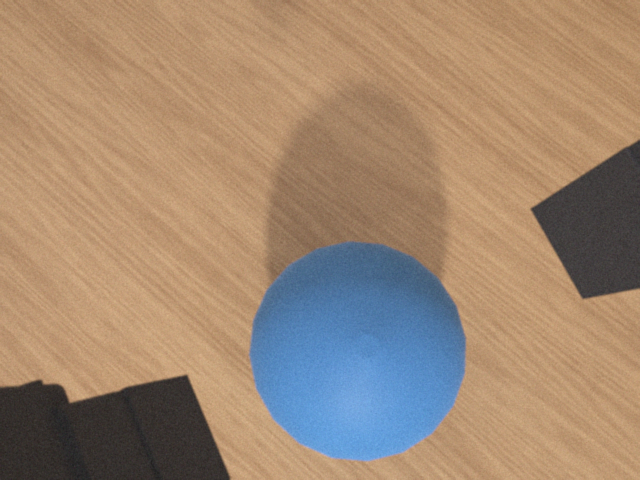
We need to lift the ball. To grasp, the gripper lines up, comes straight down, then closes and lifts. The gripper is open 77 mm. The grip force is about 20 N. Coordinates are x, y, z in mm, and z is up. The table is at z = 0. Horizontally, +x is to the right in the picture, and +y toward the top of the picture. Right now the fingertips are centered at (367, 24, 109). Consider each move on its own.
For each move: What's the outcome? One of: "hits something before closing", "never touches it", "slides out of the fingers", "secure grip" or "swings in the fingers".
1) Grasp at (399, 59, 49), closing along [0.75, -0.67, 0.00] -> never touches it
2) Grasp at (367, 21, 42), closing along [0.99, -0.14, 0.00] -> secure grip
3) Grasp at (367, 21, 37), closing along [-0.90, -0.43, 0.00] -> secure grip
